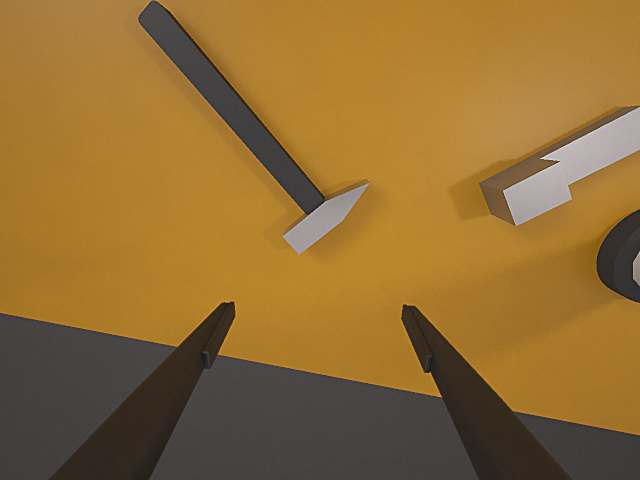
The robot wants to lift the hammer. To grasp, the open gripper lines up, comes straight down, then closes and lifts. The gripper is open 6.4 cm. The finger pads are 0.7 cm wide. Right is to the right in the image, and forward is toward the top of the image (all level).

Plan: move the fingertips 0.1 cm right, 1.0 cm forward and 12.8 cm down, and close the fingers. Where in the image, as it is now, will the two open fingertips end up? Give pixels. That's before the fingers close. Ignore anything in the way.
[280, 205] and [362, 207]

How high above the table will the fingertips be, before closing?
2.7 cm

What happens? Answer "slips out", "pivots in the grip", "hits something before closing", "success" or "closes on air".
closes on air
